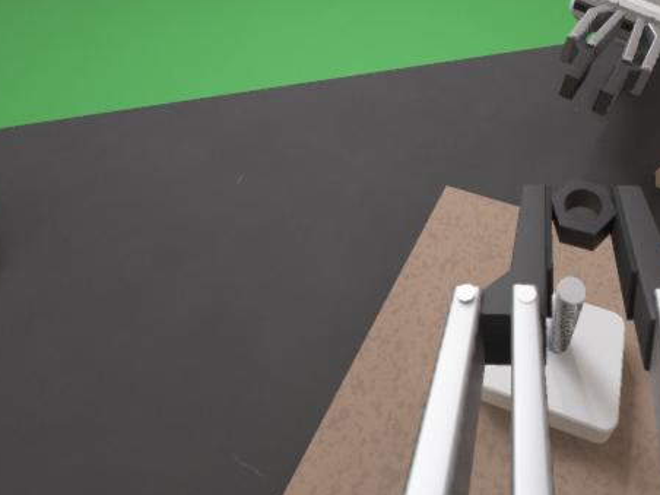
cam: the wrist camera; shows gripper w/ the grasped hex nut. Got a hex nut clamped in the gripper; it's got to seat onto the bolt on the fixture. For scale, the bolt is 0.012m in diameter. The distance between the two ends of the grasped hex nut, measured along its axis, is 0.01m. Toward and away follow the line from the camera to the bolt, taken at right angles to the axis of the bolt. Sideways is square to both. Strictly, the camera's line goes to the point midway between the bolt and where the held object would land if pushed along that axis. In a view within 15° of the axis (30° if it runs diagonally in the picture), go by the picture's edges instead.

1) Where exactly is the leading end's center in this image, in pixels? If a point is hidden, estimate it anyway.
(581,222)
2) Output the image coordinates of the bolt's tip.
(572,289)
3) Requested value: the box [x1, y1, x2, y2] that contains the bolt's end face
[558, 275, 586, 304]
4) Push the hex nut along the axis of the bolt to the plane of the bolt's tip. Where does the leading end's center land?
(563,287)
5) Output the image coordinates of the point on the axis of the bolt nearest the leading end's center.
(592,225)
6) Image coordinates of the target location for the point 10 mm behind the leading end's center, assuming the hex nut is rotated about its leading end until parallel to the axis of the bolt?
(586,204)
